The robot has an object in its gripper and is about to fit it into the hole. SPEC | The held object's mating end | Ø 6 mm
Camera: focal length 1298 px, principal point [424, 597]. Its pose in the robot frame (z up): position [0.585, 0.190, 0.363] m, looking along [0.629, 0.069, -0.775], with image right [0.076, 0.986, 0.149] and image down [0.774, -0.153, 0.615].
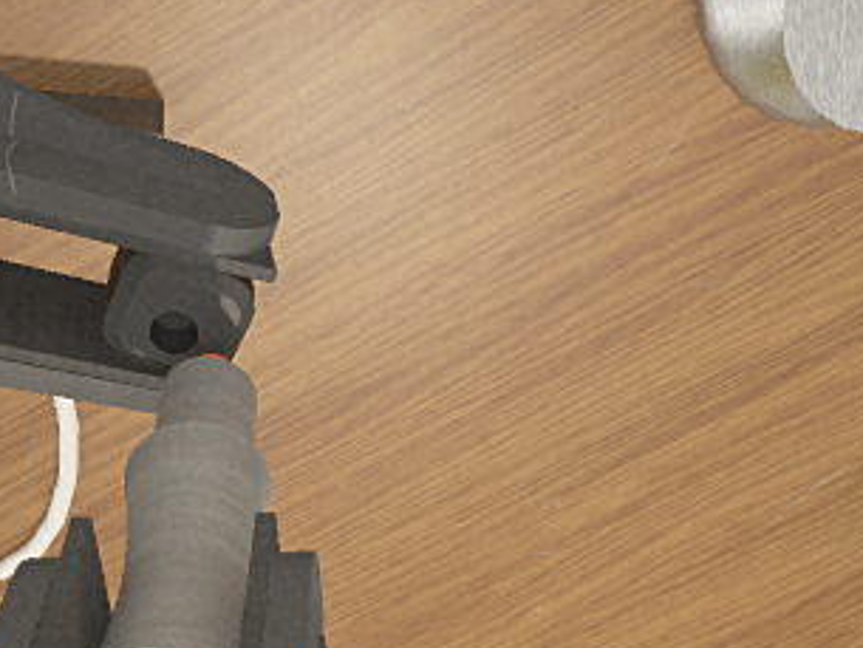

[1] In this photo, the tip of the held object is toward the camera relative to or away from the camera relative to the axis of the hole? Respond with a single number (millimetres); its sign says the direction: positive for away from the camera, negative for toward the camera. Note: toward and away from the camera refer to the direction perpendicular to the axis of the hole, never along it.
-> 5
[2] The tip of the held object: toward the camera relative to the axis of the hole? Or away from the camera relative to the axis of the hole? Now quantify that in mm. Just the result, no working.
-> away, 5 mm
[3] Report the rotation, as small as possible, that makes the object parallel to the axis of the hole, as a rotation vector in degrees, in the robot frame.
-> [-4, 1, 0]
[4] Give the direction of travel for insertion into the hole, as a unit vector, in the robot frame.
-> [-0.04, 0.03, -1.00]
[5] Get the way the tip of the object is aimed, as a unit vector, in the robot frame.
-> [-0.03, 0.09, -1.00]
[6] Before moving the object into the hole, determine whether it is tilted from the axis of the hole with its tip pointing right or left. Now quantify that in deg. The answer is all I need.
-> right, 4 degrees
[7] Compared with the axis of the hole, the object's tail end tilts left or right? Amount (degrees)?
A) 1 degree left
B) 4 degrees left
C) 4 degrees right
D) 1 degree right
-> B
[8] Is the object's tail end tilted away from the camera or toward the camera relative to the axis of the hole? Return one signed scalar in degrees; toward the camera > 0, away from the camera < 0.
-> 0
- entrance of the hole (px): [174, 333]
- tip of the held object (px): [212, 372]
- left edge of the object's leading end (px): [189, 370]
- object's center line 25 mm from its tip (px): [199, 481]
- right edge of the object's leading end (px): [235, 374]
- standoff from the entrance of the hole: 1 mm
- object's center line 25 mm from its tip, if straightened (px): [213, 483]
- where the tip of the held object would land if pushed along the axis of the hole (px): [212, 369]
